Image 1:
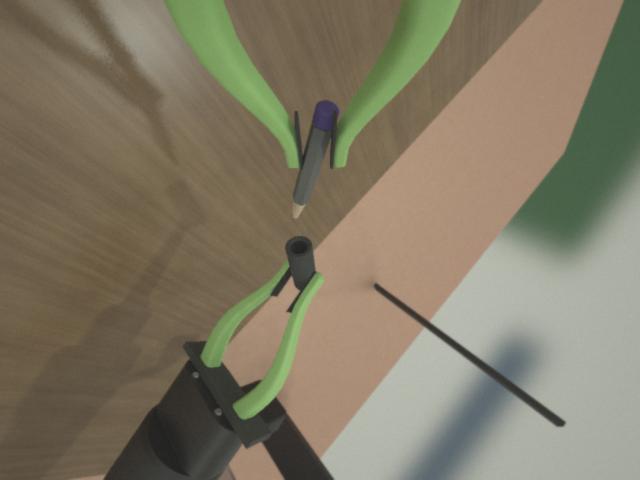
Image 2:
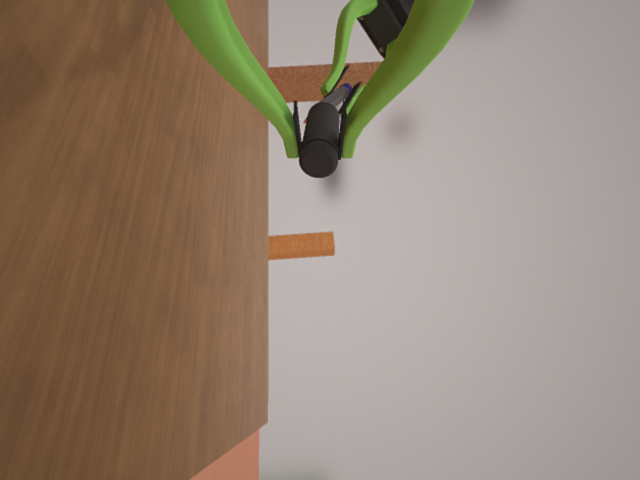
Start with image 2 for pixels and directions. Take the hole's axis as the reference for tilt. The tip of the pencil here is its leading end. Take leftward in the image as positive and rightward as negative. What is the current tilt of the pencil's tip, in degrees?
18°

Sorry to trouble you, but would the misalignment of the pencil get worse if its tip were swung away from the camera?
No

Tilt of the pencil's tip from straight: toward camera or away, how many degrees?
Toward, 5°

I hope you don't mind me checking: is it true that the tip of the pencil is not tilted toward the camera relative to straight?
No

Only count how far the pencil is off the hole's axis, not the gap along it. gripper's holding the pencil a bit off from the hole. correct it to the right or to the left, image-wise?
to the right

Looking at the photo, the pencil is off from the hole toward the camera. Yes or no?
No

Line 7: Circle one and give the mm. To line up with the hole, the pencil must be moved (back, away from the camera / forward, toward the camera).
Forward, toward the camera, 9.3 mm

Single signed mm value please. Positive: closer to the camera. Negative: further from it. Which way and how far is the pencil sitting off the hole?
-9.3
